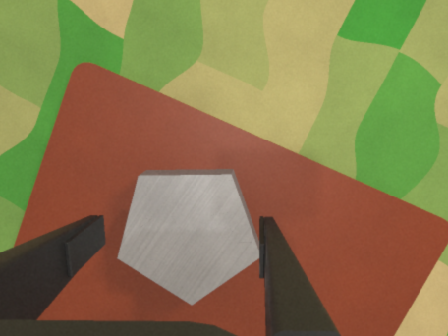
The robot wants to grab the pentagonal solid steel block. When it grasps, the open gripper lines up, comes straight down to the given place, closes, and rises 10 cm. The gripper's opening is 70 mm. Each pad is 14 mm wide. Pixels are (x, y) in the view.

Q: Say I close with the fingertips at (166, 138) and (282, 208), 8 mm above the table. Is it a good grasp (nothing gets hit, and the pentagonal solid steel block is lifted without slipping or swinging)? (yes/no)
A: no
